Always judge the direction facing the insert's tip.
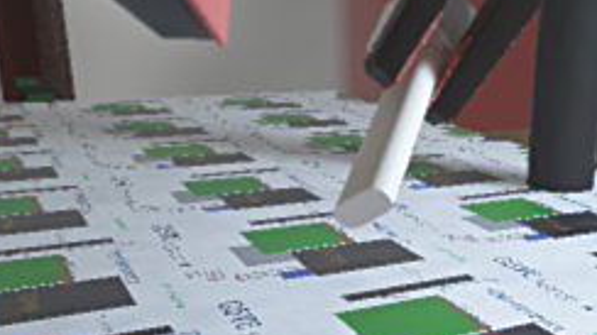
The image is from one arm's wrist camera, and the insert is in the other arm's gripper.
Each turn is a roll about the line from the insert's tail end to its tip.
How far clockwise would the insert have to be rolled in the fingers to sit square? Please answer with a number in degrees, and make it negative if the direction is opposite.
-13
